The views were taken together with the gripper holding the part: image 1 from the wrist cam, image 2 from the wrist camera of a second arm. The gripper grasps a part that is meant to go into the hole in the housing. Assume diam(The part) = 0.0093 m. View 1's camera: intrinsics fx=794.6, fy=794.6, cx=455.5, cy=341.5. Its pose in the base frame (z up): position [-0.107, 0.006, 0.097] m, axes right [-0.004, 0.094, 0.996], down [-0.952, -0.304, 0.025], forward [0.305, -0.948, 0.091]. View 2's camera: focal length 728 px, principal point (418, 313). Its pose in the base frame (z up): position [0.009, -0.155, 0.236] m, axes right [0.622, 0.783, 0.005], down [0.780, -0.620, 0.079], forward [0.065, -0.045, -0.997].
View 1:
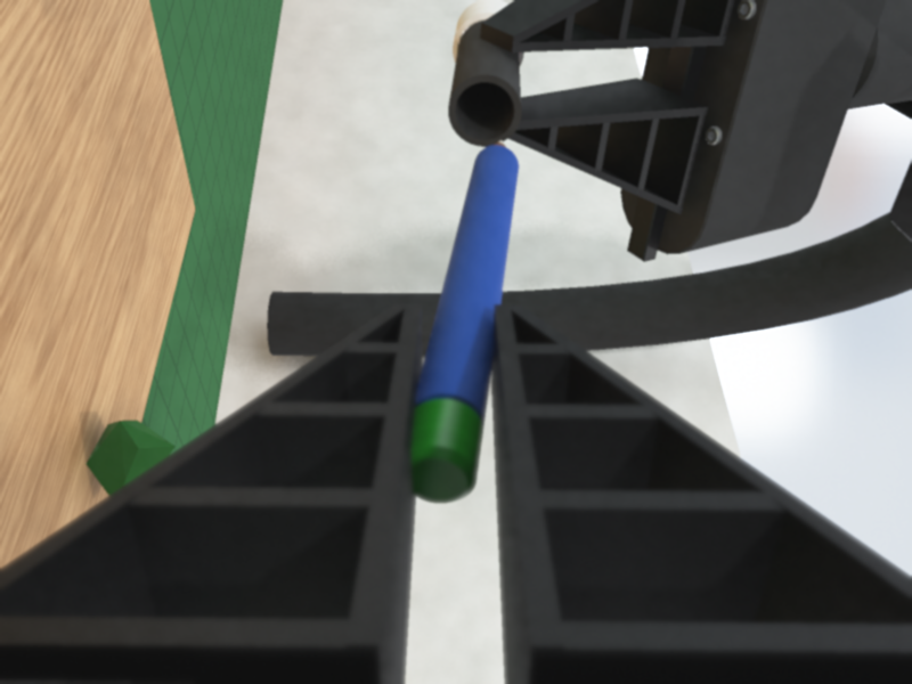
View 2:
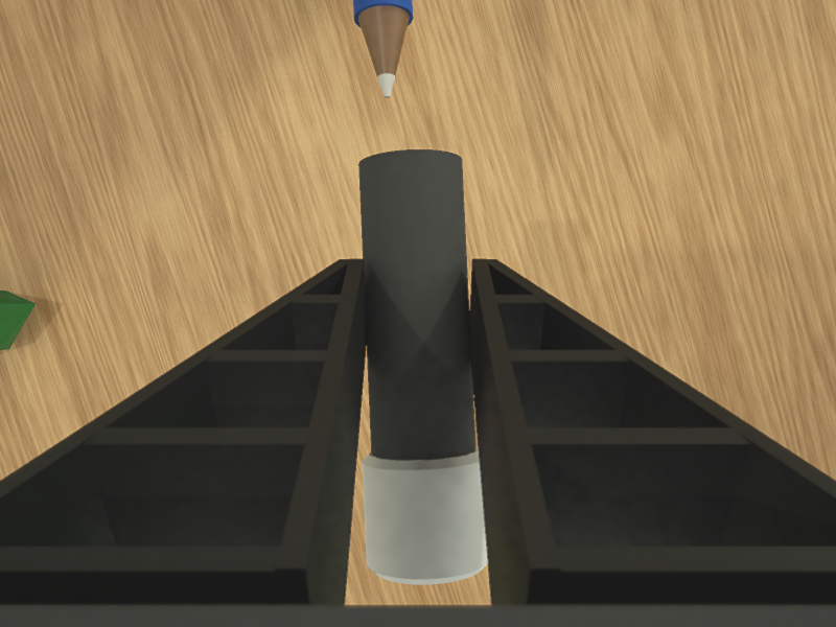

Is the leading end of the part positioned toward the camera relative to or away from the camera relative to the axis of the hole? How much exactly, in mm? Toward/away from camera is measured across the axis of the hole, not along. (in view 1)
Away, 3 mm
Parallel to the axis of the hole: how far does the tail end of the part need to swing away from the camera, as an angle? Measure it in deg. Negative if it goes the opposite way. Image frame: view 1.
0.1
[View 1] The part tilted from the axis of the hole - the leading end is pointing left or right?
Right
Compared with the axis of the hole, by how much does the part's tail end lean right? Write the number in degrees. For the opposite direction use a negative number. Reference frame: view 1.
-3.9
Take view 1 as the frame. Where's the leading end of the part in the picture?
(501, 142)
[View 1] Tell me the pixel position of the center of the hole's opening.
(484, 111)
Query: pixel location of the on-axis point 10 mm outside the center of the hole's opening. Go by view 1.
(483, 128)
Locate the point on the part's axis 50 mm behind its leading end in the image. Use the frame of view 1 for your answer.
(478, 257)
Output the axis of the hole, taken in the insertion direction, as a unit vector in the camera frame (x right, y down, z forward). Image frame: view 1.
[0.05, -0.59, 0.81]
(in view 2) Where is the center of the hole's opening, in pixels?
(410, 162)
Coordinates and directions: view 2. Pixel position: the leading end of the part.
(387, 97)
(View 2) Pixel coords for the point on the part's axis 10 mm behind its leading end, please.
(384, 35)
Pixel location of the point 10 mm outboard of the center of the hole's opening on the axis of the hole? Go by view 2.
(407, 100)
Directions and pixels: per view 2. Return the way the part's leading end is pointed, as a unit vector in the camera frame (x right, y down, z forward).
[0.05, 0.99, -0.10]
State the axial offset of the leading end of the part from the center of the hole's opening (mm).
9 mm
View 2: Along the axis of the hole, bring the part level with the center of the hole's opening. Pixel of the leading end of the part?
(389, 157)
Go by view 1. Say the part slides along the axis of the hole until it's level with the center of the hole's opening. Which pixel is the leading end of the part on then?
(501, 126)
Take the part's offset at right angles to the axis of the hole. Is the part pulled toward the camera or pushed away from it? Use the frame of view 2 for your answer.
pulled
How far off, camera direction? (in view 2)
4 mm too close to the camera.
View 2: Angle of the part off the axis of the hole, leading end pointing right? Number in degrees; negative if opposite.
0.1
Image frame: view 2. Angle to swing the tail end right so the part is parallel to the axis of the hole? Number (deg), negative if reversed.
0.1
